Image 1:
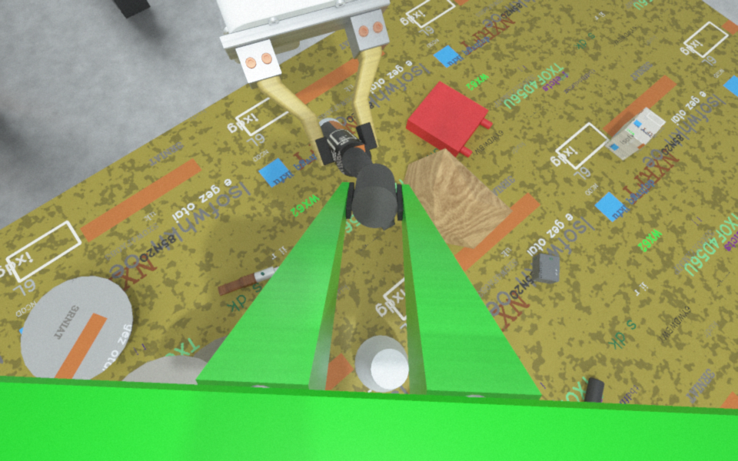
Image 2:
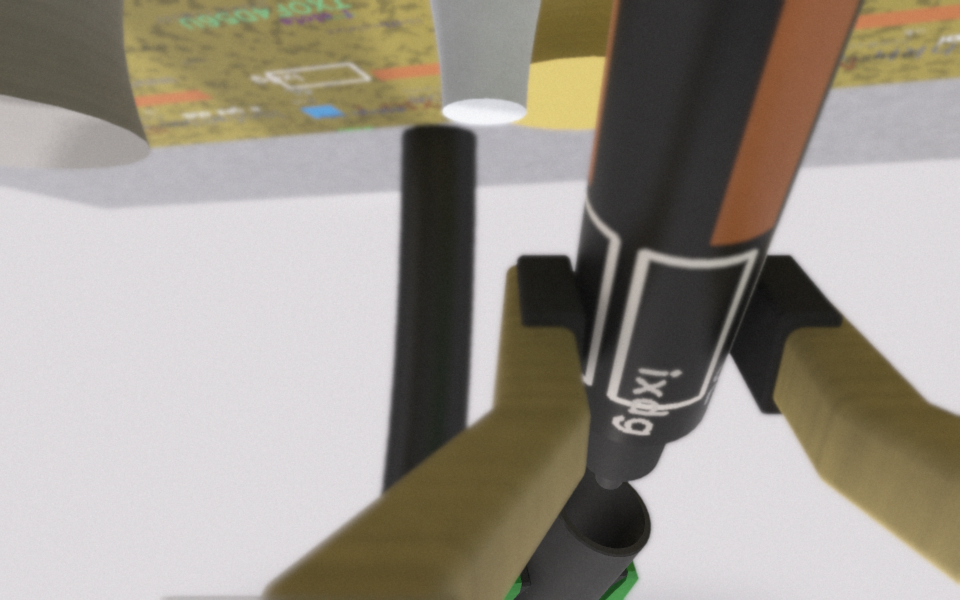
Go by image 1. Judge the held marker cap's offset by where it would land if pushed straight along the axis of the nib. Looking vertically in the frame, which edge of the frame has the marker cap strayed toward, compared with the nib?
The bottom edge

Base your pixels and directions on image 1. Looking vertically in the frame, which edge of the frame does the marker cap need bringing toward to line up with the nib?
The top edge

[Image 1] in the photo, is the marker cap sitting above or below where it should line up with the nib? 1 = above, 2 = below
2

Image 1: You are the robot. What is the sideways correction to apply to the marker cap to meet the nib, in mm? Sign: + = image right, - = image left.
-1.1 mm

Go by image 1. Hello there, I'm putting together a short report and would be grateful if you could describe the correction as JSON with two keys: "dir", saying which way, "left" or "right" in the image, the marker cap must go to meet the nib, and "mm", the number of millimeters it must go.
{"dir": "left", "mm": 1.1}

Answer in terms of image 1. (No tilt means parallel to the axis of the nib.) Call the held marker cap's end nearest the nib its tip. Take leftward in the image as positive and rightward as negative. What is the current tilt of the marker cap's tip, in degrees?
-19°
